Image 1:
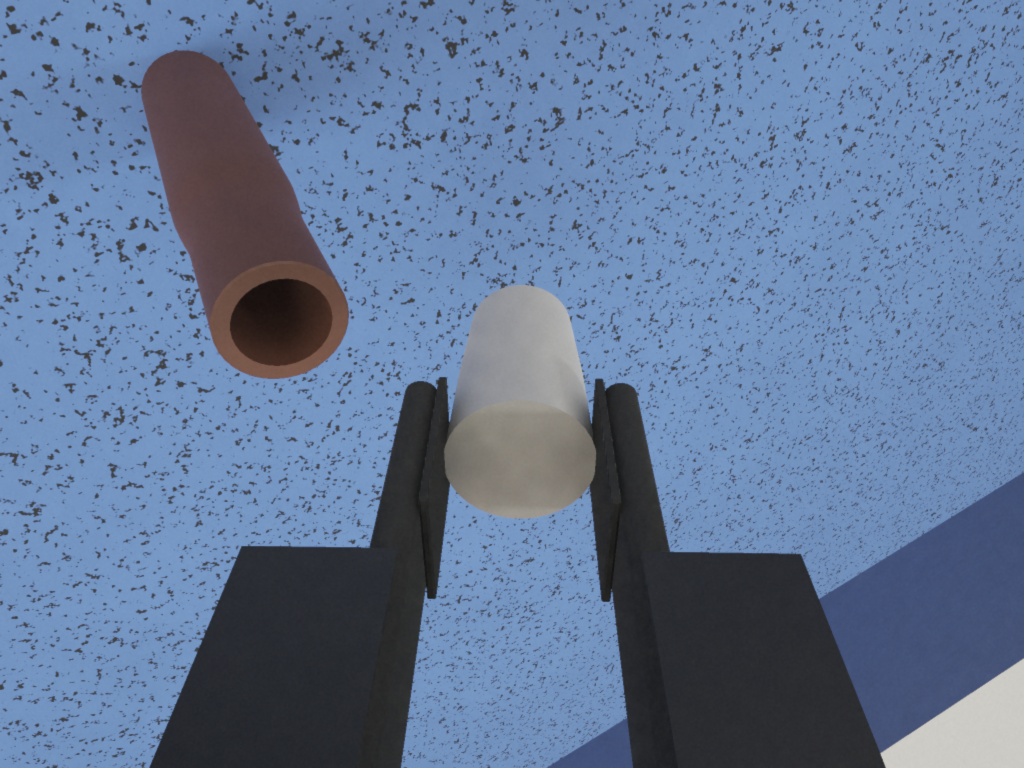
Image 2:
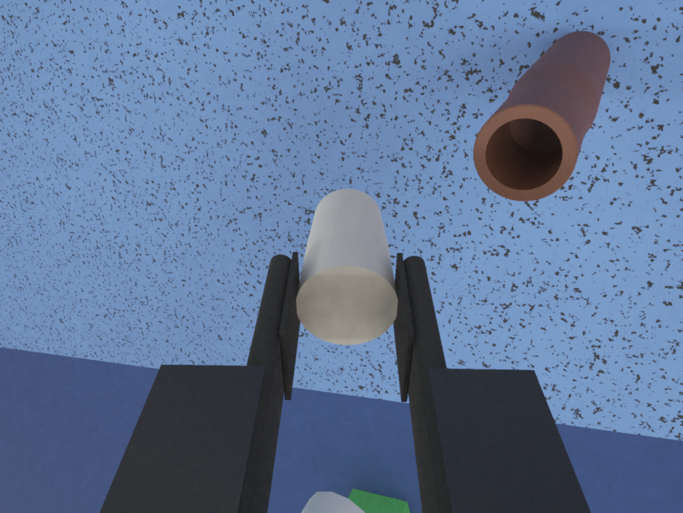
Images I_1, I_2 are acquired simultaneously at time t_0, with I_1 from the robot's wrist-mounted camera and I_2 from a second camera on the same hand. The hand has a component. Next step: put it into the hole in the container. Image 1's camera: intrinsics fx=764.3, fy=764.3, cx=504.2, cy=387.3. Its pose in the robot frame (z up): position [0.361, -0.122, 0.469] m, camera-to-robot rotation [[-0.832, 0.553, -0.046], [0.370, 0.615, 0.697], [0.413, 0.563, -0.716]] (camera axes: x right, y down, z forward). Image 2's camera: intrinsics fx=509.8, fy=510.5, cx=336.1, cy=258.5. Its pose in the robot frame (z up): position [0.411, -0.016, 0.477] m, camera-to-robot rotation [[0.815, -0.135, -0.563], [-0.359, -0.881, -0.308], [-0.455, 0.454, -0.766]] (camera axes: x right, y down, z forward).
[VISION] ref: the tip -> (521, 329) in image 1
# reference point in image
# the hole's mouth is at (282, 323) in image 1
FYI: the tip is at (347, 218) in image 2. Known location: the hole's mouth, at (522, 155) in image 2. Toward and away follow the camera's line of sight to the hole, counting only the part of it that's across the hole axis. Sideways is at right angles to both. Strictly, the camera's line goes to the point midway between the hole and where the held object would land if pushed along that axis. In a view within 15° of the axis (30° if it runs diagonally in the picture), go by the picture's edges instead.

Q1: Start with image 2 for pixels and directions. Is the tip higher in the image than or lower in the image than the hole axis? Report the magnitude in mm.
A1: 9.9 mm lower
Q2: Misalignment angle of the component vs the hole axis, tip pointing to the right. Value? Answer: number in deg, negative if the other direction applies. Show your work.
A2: Tip at (347, 218)
30 mm back along its center line: (346, 301)
If it were straight, that would be at (276, 282)
The difference has a component of 64.4 px to the right
At about 4.95 px/mm, that's 64.4 / 4.95 = 13.0 mm
Its back end leans asin(13.0 / 30) = 26° that way, so its tip points to the left
Final answer: -26
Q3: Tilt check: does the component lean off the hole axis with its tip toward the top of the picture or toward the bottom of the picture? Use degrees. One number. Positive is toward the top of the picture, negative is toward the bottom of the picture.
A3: 4
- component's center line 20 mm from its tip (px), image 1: (520, 405)
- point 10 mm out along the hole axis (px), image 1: (294, 353)
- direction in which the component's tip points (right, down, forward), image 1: [0.02, -0.57, 0.82]
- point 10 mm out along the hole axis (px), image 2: (515, 168)
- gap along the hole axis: 32.9 mm
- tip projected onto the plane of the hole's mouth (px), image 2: (399, 172)
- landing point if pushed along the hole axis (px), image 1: (444, 239)
